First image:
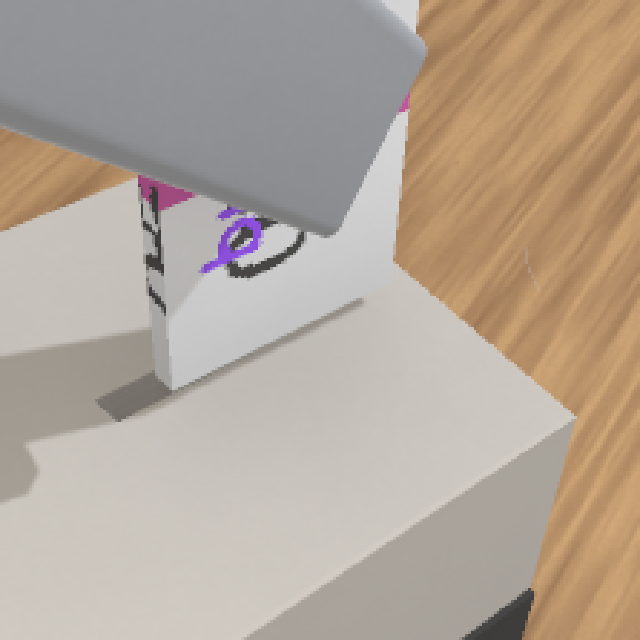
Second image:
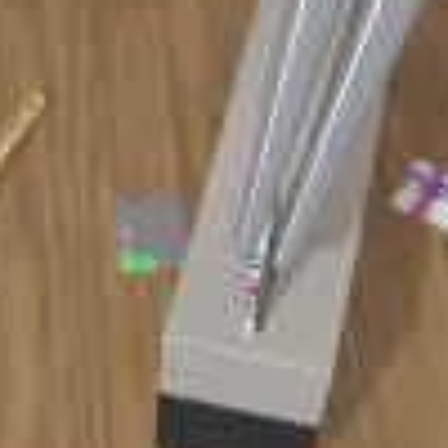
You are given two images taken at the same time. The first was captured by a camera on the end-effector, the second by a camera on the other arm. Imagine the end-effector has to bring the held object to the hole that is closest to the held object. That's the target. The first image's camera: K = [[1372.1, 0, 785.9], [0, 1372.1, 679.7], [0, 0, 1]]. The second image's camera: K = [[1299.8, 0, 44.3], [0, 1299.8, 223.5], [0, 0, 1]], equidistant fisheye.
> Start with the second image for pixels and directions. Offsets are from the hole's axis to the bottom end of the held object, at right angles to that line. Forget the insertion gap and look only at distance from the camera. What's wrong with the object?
Too close to the camera.

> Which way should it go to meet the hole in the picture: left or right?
Right
